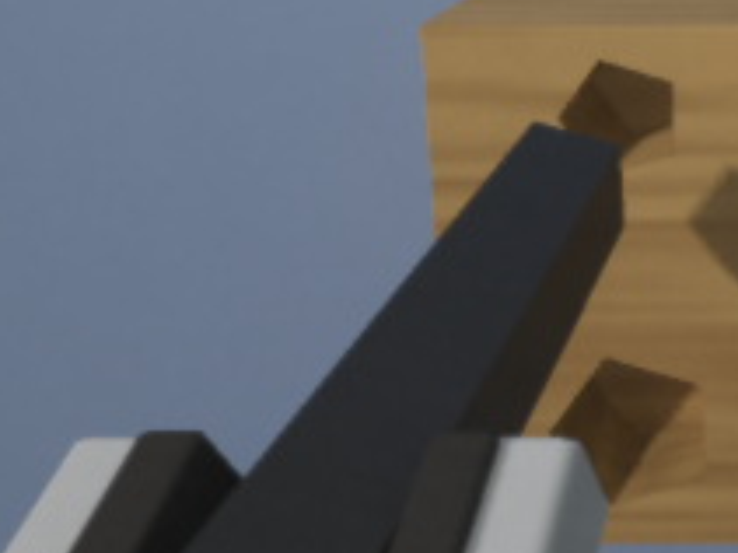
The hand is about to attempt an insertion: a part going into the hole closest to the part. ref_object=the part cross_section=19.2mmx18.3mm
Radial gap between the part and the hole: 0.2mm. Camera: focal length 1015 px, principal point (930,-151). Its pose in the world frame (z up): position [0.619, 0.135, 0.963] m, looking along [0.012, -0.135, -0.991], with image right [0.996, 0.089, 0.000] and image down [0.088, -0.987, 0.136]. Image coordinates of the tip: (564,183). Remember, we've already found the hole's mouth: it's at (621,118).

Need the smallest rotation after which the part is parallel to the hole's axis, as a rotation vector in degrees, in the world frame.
[-2, -2, 0]
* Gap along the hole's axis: 23 mm
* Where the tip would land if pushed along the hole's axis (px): (616,115)

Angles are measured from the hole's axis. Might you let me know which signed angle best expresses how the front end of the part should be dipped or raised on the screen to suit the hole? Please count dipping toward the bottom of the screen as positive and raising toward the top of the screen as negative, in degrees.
+2°

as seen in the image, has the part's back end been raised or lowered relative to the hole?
it's been lowered.

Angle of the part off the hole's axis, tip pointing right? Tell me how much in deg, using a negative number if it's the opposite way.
-2

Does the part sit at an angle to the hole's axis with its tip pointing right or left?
Left
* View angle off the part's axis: 33°
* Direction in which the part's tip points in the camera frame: [-0.03, -0.18, 0.98]
